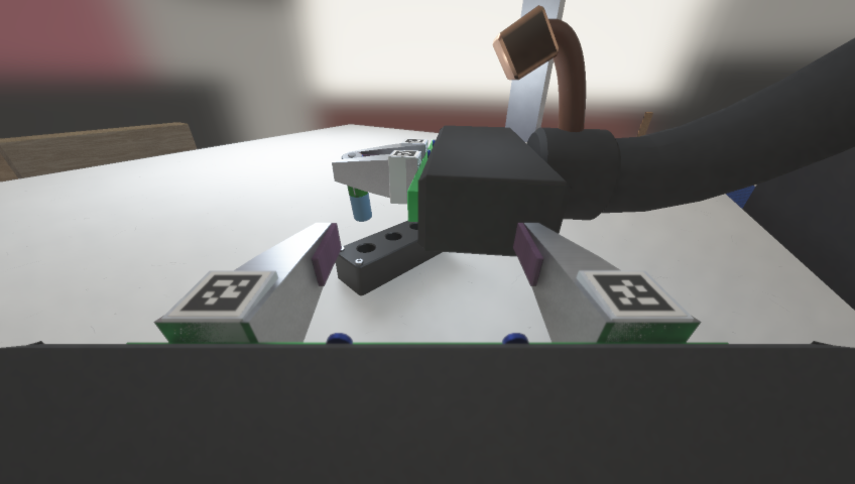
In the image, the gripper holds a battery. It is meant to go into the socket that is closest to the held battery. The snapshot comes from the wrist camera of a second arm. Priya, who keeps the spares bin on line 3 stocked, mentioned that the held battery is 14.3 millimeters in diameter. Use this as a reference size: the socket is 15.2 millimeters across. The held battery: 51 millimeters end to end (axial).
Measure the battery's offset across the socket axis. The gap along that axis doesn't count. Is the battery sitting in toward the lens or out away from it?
in

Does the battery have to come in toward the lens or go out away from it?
out

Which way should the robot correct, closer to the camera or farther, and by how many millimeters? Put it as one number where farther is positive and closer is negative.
+5 mm

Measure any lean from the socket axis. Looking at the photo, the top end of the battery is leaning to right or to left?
left

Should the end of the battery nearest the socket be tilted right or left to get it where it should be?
left

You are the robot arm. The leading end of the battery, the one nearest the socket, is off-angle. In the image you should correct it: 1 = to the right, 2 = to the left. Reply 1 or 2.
2

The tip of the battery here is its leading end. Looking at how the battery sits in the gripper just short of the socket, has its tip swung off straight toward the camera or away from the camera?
Its tip has swung 12° away from the camera.

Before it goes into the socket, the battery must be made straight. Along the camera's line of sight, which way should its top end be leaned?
Away from the camera
